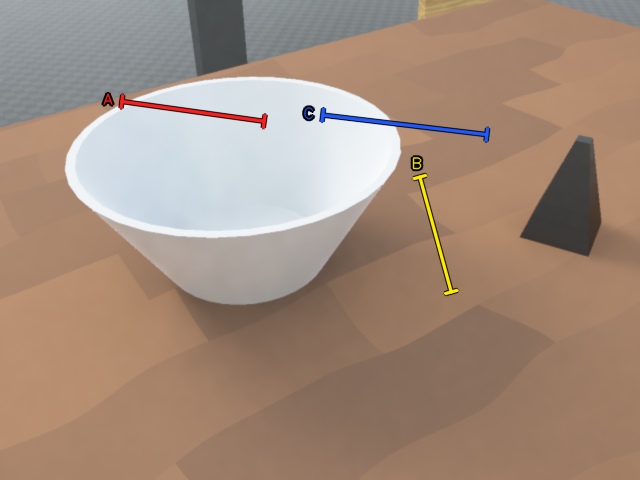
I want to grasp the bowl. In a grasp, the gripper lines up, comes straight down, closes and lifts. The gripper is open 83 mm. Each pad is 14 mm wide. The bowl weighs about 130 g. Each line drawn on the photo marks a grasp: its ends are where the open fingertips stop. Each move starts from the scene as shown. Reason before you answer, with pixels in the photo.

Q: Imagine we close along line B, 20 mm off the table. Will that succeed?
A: Open fingertips: (419, 177) and (451, 292)
Way in: clear.
Between the pads: nothing. They close 8 mm to the side of it.
Answer: No.

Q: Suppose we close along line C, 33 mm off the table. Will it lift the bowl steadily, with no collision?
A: Open fingertips: (322, 115) and (486, 134)
Way in: clear.
Between the pads: nothing. They close 7 mm to the side of it.
Answer: No.
